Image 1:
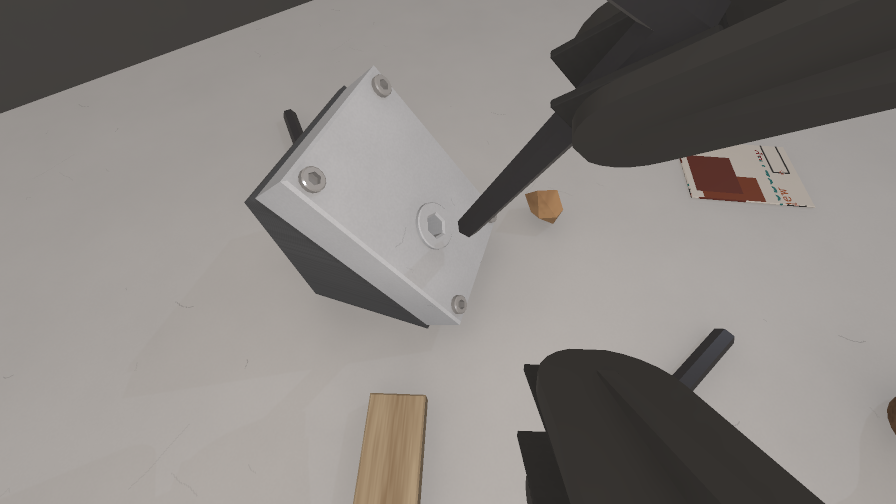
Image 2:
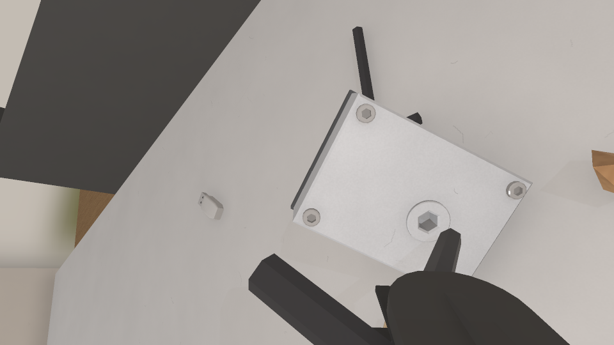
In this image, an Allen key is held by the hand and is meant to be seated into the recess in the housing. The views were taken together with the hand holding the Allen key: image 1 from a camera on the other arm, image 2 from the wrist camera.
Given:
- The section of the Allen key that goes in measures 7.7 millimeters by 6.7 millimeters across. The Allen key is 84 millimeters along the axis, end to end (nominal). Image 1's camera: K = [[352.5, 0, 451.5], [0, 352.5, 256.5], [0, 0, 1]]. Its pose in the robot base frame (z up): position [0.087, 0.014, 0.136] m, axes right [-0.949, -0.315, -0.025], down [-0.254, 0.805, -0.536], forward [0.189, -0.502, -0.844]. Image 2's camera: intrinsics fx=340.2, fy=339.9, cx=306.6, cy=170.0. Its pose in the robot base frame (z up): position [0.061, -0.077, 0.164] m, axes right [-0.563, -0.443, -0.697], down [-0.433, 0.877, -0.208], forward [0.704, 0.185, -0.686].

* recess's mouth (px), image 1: x=436, y=225
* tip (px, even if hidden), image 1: x=467, y=227
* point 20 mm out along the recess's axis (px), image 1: x=480, y=213
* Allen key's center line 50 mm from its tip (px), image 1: x=550, y=142
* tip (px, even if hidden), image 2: x=450, y=238
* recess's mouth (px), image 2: x=429, y=222
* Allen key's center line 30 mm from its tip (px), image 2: x=441, y=267
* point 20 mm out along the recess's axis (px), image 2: x=451, y=244
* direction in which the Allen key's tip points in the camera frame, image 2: [0.46, -0.09, 0.88]
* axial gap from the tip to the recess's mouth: 11 mm
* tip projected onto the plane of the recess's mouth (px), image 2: x=439, y=226
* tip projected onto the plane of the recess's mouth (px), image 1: x=444, y=232
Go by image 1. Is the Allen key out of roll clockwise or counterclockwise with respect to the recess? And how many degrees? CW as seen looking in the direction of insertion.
counterclockwise, 1°
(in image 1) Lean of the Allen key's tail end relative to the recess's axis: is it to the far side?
no
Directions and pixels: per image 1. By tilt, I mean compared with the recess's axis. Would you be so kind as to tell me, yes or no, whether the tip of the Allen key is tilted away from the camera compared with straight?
Yes
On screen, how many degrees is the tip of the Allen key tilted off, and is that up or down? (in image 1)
16°, down
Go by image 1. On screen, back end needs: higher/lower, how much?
Lower, 16°
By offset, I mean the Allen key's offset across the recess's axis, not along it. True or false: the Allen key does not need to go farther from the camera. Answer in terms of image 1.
True
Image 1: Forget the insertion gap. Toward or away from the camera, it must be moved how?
Toward the camera
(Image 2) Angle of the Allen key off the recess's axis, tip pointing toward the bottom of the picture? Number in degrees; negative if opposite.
5
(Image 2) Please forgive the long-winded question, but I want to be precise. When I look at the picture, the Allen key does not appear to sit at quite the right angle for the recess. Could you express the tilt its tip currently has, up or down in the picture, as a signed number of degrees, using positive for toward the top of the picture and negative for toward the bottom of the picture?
-5°
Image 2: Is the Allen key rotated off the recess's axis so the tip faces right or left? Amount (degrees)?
right, 28°
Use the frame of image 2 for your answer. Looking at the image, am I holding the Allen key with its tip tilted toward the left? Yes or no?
No
